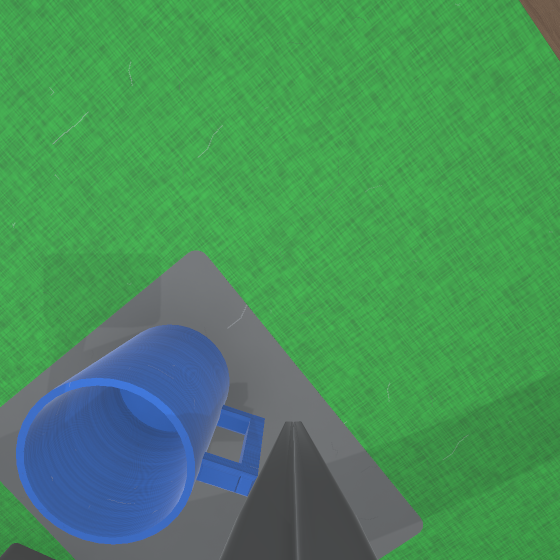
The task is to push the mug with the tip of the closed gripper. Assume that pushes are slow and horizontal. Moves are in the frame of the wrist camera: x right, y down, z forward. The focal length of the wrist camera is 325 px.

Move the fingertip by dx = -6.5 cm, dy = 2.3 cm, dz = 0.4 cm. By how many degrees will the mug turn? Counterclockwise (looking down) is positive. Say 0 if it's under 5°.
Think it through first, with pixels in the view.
The push goes from (293, 431) to (157, 474).
In the view, it goes mostly left.
The center of mass is at (161, 409). Projected to the push's height, it's at (130, 451).
The push's line passes below the center of mass.
Pushing left, below the center of mass, turns it clockwise.
Answer: -13

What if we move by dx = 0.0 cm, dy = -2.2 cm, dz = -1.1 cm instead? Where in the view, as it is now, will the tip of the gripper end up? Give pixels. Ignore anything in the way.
(294, 391)

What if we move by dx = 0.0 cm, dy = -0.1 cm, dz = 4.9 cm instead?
(290, 392)

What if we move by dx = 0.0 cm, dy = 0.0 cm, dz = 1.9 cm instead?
(292, 413)

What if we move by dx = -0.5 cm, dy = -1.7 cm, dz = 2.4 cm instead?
(282, 378)
